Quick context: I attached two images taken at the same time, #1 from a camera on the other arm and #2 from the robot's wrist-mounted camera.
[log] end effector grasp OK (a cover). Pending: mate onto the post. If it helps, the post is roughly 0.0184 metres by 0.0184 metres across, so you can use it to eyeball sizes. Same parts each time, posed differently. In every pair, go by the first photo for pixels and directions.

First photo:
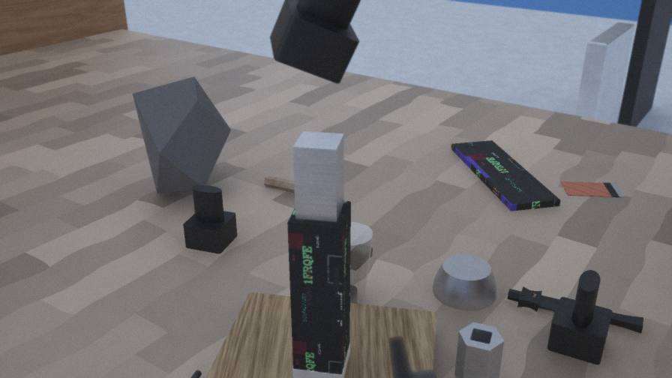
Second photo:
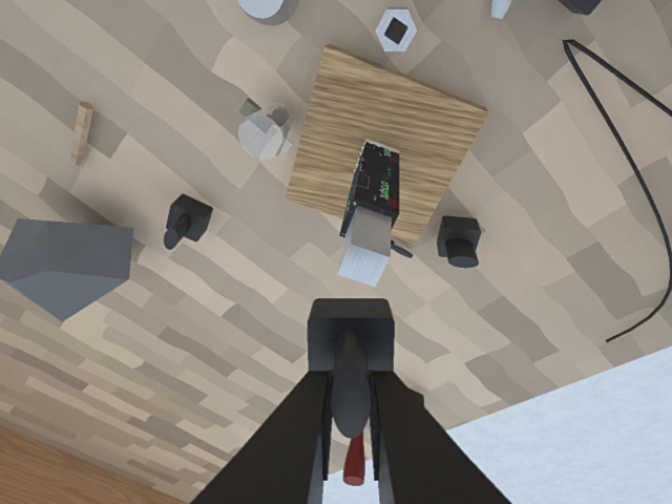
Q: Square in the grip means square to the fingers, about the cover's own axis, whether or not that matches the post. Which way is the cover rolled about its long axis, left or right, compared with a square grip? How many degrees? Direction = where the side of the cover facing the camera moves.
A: 0 degrees
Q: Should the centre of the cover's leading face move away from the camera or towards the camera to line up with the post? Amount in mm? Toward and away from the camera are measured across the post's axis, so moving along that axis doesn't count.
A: 1 mm towards
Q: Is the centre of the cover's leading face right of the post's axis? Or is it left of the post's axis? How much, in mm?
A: 6 mm left
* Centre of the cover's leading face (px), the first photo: (303, 60)

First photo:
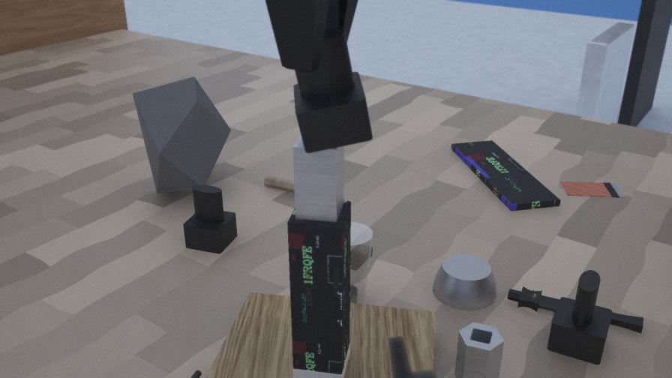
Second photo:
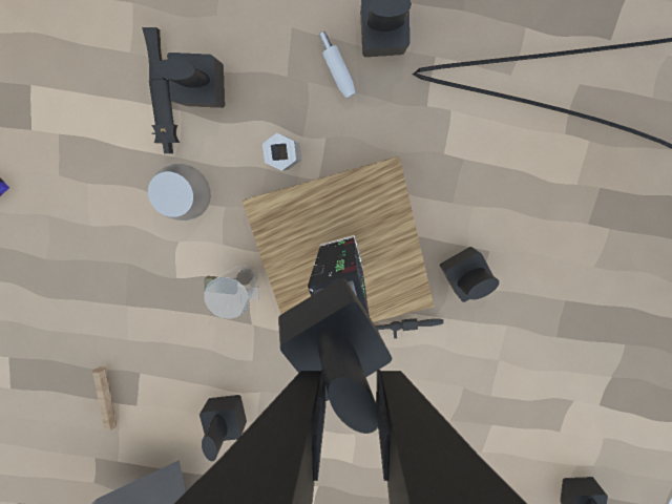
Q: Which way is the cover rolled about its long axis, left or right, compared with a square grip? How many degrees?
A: 29 degrees right
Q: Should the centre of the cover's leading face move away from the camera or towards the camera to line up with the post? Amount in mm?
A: 1 mm away
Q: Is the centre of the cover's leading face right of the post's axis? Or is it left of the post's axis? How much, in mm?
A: 7 mm right
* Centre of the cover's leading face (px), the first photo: (336, 131)

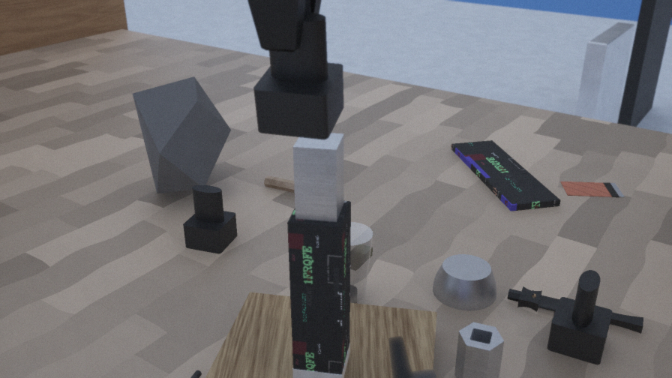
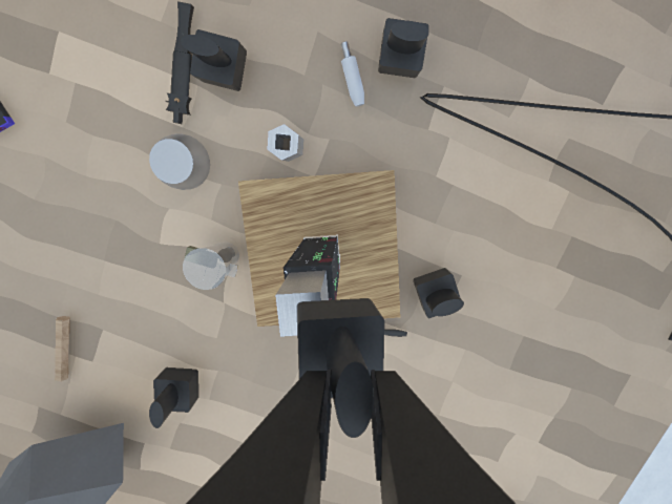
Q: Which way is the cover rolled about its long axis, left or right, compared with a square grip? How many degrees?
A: 0 degrees
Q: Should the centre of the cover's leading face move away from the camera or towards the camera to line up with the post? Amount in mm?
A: 14 mm away
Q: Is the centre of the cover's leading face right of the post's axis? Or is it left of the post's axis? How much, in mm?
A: 7 mm left
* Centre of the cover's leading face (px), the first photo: (302, 119)

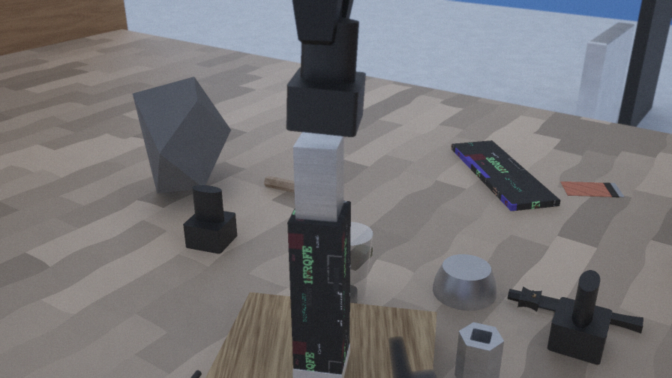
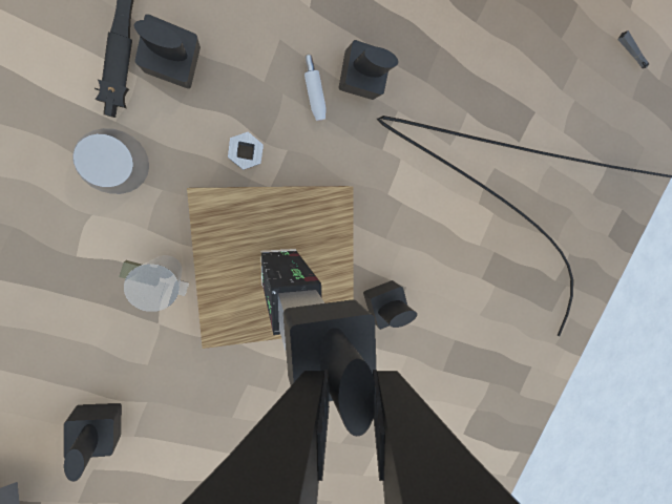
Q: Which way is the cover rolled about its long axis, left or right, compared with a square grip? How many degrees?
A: 3 degrees right
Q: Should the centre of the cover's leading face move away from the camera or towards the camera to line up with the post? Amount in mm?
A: 4 mm away
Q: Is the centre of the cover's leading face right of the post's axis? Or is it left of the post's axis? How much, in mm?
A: 3 mm right
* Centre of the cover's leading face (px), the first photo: (325, 122)

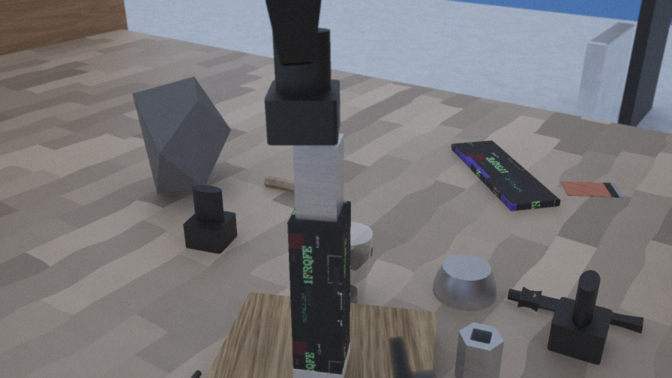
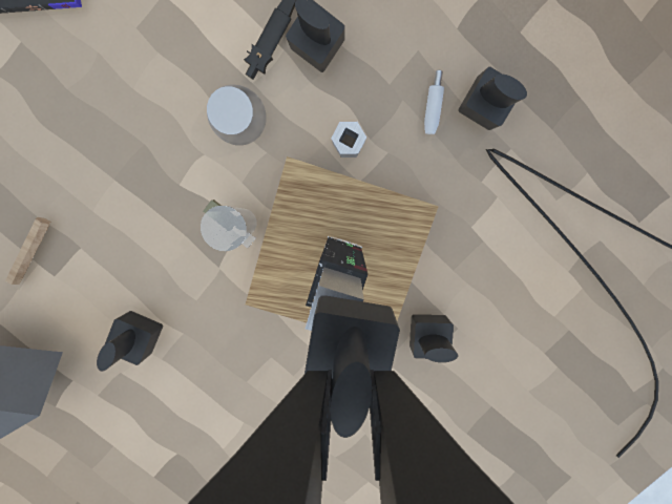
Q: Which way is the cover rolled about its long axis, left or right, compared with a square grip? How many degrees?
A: 10 degrees left
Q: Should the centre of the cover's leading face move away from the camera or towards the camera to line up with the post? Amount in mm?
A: 7 mm away
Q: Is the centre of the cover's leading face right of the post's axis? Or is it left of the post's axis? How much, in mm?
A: 6 mm left
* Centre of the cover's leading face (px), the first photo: (305, 132)
